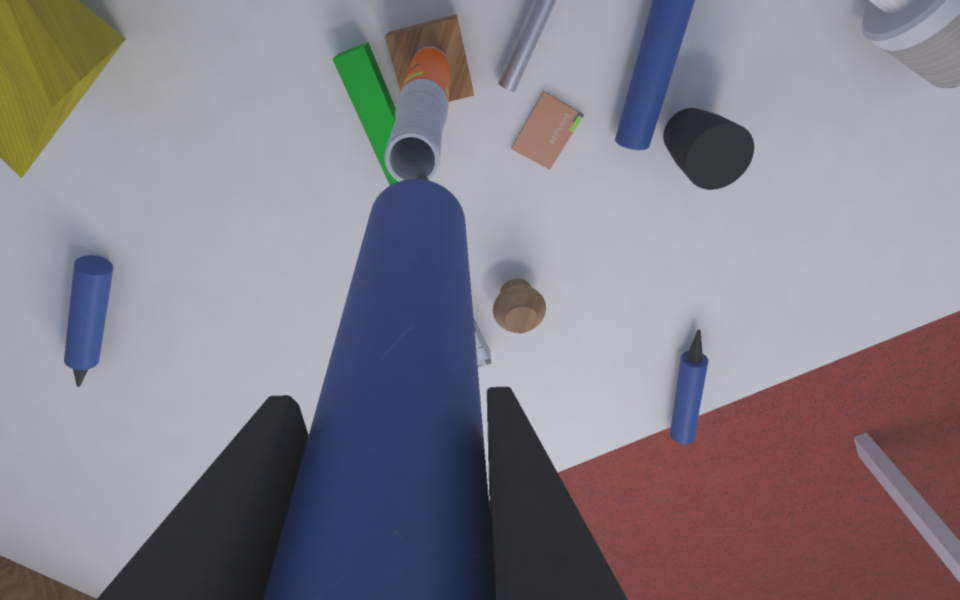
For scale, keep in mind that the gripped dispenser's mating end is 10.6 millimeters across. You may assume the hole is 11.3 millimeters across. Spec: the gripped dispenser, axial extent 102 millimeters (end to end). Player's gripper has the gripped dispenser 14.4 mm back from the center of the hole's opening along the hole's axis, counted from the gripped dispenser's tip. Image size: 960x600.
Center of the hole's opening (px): [412, 159]
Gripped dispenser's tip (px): [422, 176]
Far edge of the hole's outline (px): [409, 181]
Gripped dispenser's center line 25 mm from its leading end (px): [417, 225]
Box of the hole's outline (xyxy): [389, 137, 435, 181]
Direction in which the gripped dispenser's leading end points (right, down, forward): [-0.06, -0.57, 0.82]
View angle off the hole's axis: 19°
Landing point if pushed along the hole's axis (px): [425, 155]
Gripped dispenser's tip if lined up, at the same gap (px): [408, 181]
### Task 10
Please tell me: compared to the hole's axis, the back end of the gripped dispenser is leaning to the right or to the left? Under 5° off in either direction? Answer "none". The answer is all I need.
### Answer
none
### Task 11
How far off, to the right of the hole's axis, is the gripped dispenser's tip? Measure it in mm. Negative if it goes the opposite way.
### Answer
+2.9
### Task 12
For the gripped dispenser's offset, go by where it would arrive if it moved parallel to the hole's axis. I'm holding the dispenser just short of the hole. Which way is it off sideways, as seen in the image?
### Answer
Right.
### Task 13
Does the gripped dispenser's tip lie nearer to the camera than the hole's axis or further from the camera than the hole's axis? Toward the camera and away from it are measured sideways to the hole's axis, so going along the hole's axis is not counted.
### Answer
Nearer
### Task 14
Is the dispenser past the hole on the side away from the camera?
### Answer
No
